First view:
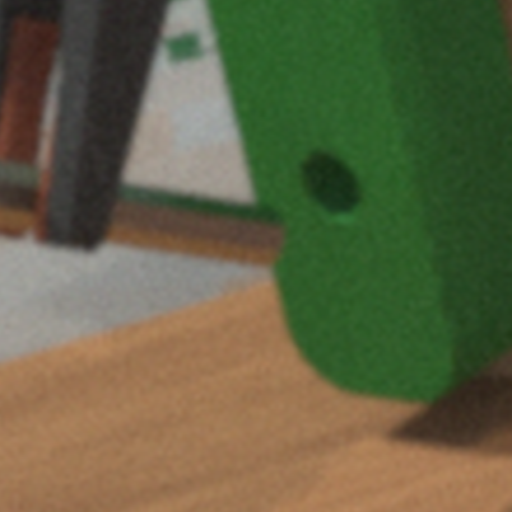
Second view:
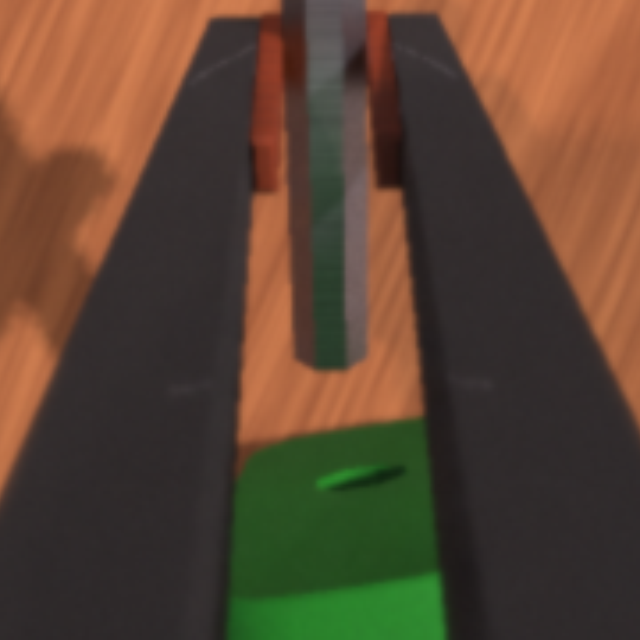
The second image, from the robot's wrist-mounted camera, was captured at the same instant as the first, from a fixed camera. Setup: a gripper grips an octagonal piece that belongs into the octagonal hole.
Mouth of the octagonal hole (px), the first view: (330, 185)
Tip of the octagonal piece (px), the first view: (263, 236)
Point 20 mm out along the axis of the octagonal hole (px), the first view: (212, 256)
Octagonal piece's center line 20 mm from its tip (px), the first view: (116, 212)
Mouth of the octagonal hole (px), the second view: (361, 477)
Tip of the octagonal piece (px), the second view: (330, 349)
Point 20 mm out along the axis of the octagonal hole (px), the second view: (325, 271)
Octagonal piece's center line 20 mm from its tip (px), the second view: (326, 164)
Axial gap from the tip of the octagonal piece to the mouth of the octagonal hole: 0.0126 m
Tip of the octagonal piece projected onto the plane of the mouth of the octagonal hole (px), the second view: (352, 476)
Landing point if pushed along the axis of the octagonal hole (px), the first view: (337, 192)
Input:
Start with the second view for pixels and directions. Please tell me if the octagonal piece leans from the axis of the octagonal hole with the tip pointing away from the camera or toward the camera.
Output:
Away
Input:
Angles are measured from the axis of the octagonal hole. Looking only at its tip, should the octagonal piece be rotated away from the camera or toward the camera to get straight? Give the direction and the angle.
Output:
Toward the camera, 30°
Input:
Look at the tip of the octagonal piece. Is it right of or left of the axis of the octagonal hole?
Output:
Left
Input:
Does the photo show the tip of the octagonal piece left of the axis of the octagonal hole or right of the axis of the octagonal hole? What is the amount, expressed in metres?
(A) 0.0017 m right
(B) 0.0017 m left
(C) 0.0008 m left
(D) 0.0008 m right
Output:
C
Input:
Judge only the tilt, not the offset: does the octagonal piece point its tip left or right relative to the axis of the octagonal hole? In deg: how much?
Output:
7° left
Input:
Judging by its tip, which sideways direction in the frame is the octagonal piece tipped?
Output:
Left
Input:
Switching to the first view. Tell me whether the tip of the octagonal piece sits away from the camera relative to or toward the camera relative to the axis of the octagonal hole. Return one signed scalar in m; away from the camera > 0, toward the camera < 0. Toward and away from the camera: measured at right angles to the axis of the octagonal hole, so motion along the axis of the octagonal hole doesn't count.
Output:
-0.0003
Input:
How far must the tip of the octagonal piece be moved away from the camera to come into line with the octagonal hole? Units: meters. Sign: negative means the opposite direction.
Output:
0.0003
